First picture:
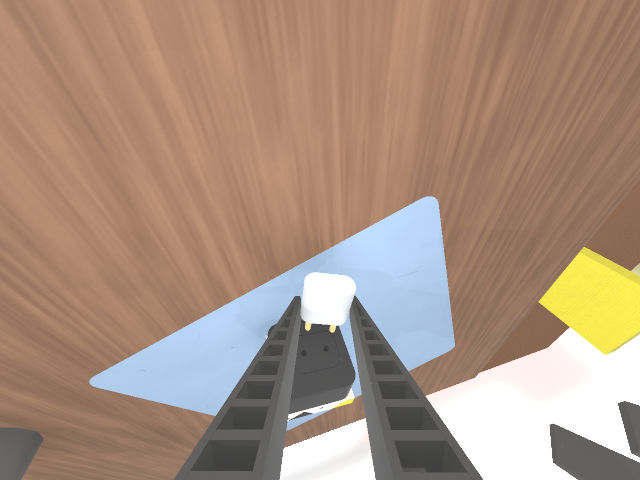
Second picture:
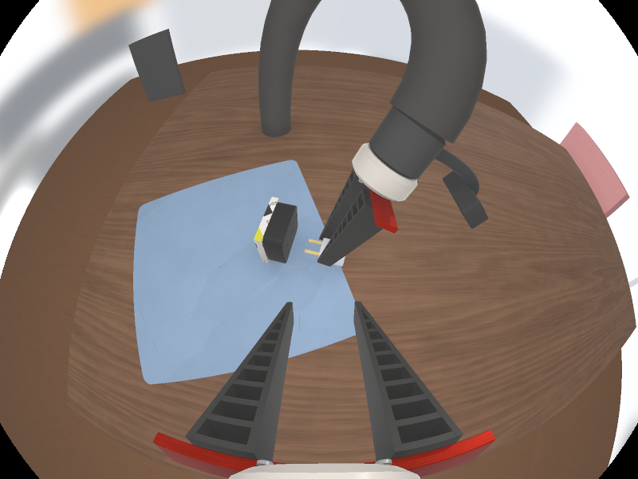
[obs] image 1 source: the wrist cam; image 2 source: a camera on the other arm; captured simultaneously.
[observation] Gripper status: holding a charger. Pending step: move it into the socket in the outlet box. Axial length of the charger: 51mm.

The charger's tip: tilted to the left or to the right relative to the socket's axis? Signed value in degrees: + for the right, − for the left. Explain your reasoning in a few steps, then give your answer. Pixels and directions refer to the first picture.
Tip at [319, 329]
50 mm back along its center line: [330, 284]
If it were straight, that would be at [329, 284]
The difference has a component of 1.1 px to the right
At about 1.54 px/mm, that's 1.1 / 1.54 = 0.7 mm
Its rear end leans asin(0.7 / 50) = 1° that way, so its tip points to the left
Final answer: -1
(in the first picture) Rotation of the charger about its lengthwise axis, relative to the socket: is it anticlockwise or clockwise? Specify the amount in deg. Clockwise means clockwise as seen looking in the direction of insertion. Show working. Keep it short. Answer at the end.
Across its tip, its midline runs from [304, 328] to [334, 330]
Matched to the socket, that would run from [305, 331] to [333, 327]
So it's rolled about 15° clockwise
Final answer: clockwise, 15°
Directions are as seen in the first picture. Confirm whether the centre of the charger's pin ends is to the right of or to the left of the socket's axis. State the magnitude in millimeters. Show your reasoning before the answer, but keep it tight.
Tip at [319, 329], socket at [315, 350]
Gap along the axis ≈ 23.1 mm
Pushed straight in, it lands at [316, 345]
Its miss has a component of 0.1 px to the right
Scale that way ≈ 1.22 px/mm
Offset = 0.1 / 1.22 = 0.1 mm
Final answer: right, 0.1 mm
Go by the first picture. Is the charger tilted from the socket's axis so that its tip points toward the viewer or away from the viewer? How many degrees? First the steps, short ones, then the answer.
If it were straight, the charger would be seen about 33° from end-on
It's seen about 34° from end-on
Its rear end leans 34 - 33 = 1° away from the viewer, so its tip points toward the viewer
Final answer: toward, 1°
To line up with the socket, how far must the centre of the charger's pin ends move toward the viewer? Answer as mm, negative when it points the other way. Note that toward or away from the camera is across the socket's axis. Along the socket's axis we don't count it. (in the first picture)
4.5
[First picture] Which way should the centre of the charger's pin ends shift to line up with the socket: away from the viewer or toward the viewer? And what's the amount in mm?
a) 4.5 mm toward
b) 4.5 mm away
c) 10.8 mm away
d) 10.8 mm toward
a
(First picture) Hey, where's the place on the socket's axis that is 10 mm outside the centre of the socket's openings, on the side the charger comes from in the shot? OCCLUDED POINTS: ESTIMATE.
[316, 344]
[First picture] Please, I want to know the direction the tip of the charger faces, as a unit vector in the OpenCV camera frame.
[-0.14, 0.82, 0.55]
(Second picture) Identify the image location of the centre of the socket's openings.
[289, 238]
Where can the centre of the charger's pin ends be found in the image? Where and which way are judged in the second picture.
[306, 245]
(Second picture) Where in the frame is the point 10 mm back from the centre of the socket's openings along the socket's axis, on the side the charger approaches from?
[297, 240]
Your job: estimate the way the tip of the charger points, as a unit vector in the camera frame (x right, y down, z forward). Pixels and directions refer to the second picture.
[-0.97, -0.24, 0.07]
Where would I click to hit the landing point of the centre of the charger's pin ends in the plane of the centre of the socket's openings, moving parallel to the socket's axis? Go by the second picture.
[289, 241]
